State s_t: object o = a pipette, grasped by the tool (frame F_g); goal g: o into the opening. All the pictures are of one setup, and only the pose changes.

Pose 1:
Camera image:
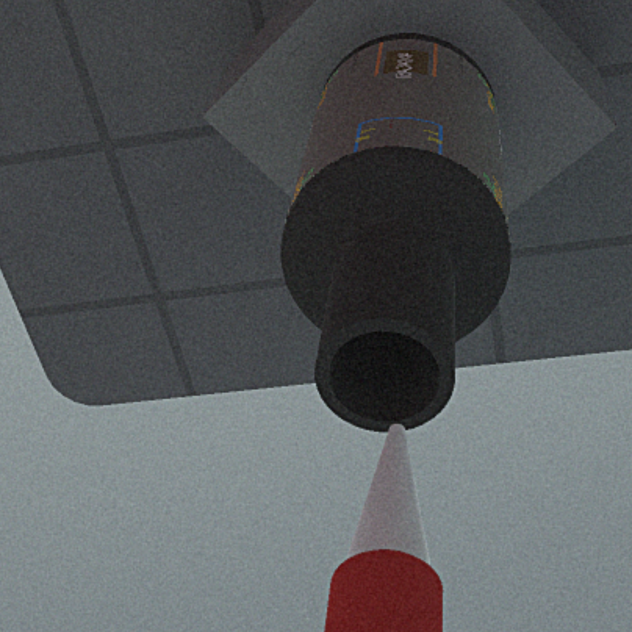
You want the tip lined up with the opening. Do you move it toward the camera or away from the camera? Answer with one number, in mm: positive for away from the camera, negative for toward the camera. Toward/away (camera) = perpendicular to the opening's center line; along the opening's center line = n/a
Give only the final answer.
-0.2

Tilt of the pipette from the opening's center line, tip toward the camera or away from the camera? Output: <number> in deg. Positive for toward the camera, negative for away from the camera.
0

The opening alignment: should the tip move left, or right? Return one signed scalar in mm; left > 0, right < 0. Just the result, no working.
2.1

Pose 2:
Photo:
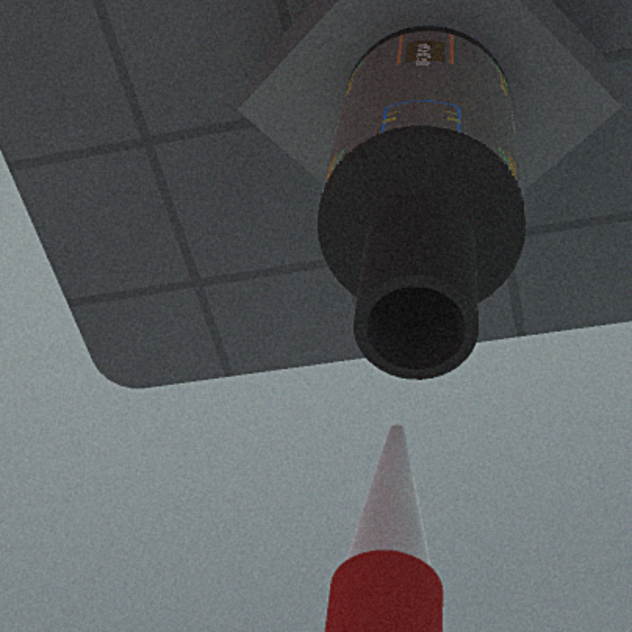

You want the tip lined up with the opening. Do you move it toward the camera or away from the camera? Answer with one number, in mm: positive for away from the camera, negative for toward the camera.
3.9

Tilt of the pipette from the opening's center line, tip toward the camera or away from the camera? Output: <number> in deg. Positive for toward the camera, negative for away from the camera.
0

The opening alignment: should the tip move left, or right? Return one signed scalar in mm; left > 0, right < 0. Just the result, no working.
-1.7

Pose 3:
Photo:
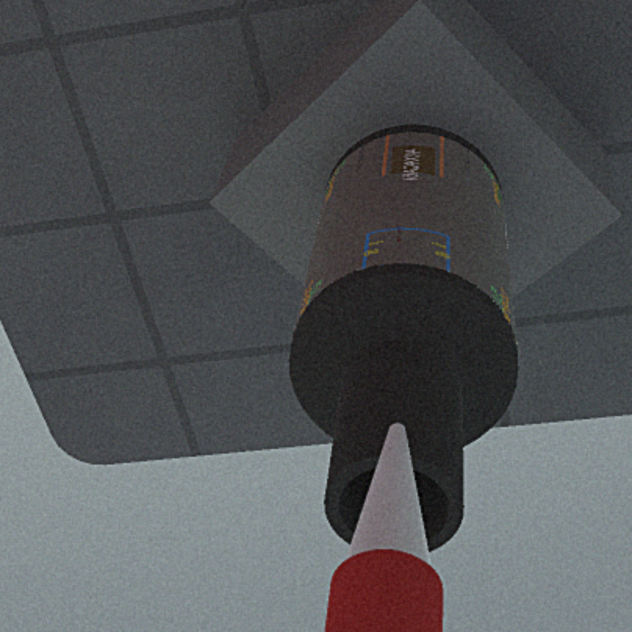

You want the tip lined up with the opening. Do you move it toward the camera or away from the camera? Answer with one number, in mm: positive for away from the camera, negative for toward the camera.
14.7

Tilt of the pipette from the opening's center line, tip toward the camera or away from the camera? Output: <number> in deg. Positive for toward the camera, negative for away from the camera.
0

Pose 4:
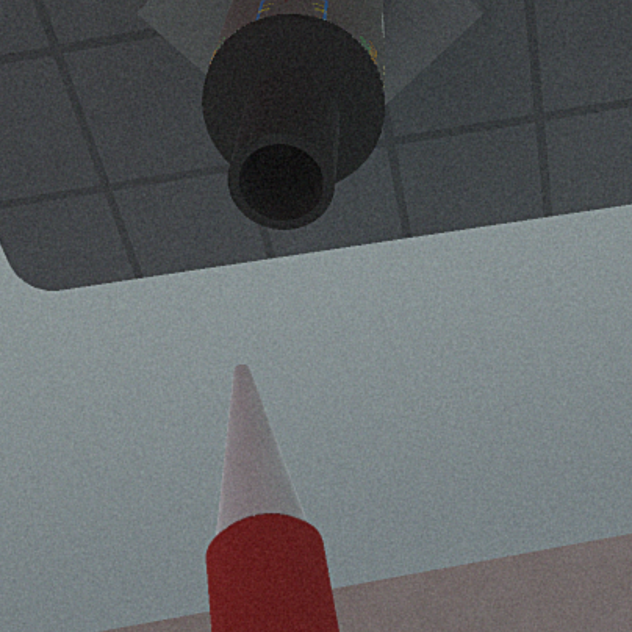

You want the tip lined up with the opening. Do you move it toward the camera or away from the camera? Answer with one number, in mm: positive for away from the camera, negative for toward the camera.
9.9

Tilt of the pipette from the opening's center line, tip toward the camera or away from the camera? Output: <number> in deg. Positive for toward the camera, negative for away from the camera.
4

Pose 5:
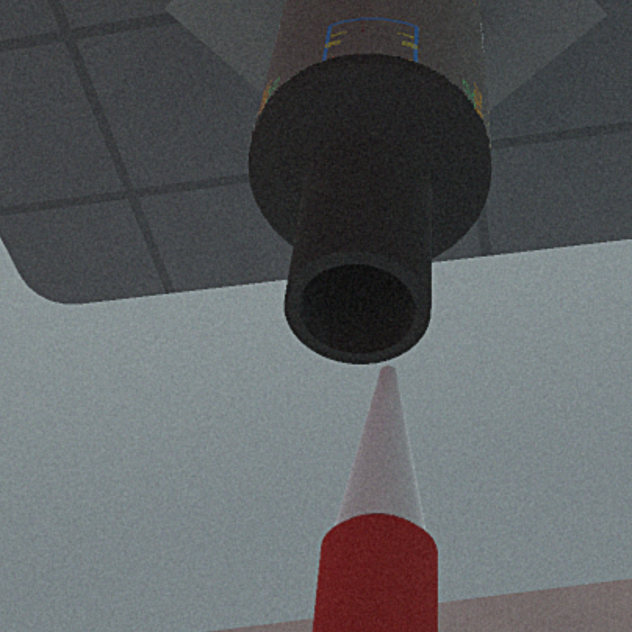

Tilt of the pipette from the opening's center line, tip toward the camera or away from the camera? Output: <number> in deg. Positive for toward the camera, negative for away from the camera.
0

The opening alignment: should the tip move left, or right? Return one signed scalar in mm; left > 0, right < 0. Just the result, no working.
4.3

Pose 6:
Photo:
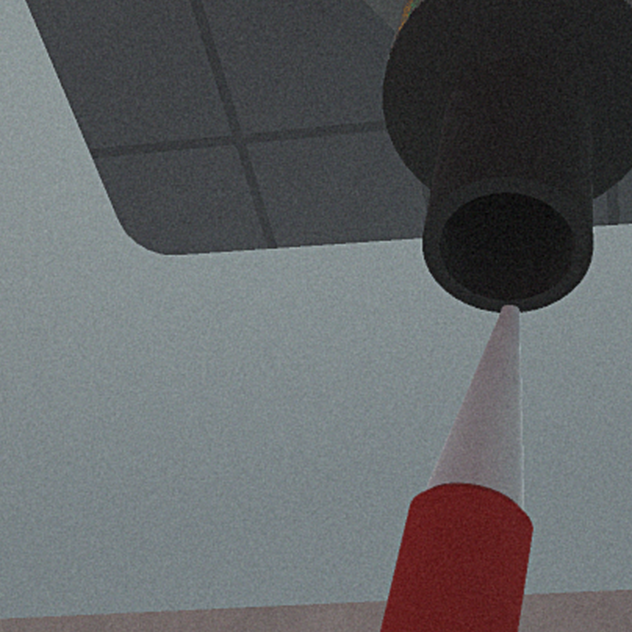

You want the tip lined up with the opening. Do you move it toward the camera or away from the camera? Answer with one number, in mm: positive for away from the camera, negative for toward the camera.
-4.0

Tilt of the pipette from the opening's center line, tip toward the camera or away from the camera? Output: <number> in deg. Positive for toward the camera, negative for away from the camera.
9

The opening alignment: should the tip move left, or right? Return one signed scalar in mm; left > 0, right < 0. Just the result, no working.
1.0
